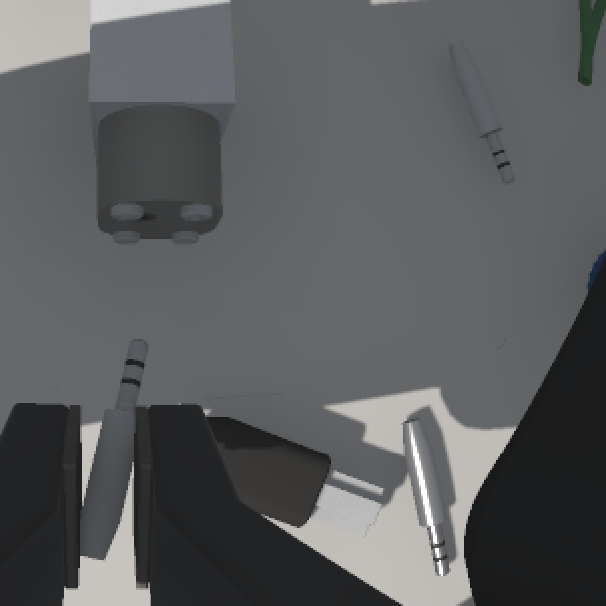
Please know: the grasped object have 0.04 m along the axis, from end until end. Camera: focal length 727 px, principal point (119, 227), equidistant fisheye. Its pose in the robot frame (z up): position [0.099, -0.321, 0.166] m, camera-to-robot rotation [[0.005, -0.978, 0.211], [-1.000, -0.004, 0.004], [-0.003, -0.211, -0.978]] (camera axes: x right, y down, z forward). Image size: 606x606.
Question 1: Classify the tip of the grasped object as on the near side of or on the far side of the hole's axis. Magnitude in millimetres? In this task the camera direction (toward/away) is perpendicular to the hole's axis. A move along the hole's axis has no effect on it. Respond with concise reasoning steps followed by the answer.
Tip at (139, 341), hole at (138, 217)
Gap along the axis ≈ 22.8 mm
Pushed straight in, it lands at (139, 218)
Its miss has a component of 0.9 px to the far side
Scale that way ≈ 1.2 px/mm
Offset = 0.9 / 1.2 = 0.8 mm
Final answer: Far side, 0.8 mm

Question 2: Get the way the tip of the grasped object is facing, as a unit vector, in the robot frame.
[0.94, -0.20, -0.29]

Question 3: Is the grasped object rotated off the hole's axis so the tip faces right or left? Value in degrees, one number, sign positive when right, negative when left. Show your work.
Tip at (139, 341)
30 mm back along its center line: (103, 502)
If it were straight, that would be at (138, 505)
The difference has a component of 34.0 px left
At about 5.76 px/mm, that's 34.0 / 5.76 = 5.9 mm
Its tail end leans asin(5.9 / 30) = 11° that way, so its tip points right
Final answer: 11

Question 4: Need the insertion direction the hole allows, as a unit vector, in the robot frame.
[1.00, 0.00, 0.00]

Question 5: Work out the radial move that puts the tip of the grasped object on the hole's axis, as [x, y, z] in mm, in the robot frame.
[0.0, 0.3, 0.7]

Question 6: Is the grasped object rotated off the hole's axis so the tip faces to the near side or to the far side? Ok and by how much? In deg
Far side, 17°

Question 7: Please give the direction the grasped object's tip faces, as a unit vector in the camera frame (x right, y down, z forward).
[0.21, -0.85, 0.48]

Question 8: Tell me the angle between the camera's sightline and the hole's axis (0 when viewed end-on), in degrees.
77°
